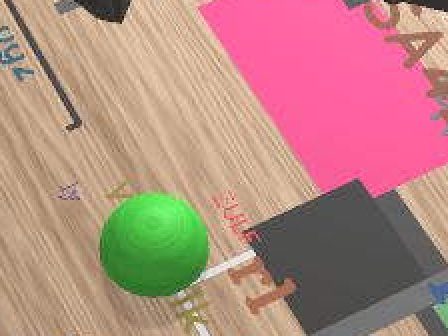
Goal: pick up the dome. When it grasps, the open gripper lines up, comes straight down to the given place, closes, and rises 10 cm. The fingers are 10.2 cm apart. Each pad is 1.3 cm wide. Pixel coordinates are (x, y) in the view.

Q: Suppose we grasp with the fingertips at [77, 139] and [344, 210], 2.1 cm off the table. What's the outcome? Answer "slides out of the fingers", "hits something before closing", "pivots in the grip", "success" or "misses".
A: misses
